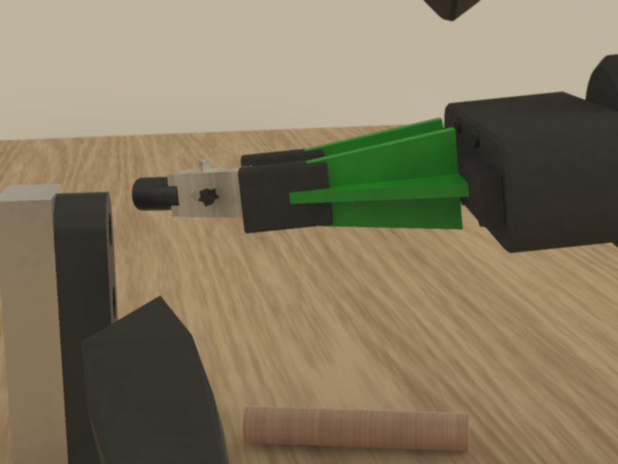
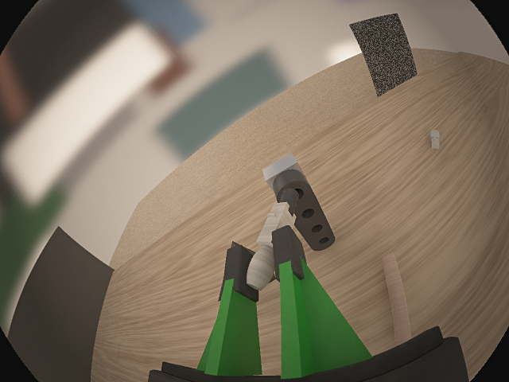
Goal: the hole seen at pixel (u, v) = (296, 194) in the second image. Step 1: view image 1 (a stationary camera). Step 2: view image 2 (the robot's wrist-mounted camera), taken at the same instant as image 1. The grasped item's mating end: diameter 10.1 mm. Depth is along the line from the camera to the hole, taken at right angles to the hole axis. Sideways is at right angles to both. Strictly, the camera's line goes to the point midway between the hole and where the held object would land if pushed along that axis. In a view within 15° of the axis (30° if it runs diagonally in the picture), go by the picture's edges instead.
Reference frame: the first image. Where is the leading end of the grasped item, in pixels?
[140, 194]

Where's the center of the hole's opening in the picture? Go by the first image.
[110, 229]

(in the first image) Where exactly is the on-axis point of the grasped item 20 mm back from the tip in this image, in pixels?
[197, 192]

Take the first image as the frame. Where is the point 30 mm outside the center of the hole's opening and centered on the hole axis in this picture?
[208, 226]

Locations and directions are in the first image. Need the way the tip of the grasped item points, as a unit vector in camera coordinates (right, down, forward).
[-0.90, 0.01, 0.44]

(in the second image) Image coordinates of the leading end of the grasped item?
[291, 194]

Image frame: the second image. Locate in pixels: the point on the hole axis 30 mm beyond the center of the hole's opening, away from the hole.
[310, 226]

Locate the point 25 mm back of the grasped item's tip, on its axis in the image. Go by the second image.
[278, 227]

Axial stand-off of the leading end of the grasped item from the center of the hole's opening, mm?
9.8 mm

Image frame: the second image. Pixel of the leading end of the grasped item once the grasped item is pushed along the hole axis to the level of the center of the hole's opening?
[287, 185]

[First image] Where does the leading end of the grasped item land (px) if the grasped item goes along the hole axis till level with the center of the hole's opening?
[107, 195]

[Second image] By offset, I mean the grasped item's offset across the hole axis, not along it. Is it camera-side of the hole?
Yes.

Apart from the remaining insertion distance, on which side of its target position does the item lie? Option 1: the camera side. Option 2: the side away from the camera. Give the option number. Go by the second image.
1

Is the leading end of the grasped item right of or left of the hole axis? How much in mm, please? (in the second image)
2.9 mm left

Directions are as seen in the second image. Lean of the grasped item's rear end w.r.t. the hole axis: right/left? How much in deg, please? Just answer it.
31° left

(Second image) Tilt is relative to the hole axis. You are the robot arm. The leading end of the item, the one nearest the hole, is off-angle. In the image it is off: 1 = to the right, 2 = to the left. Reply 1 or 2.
1

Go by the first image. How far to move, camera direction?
3.8 mm away from the camera.

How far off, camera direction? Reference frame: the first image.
3.8 mm too close to the camera.
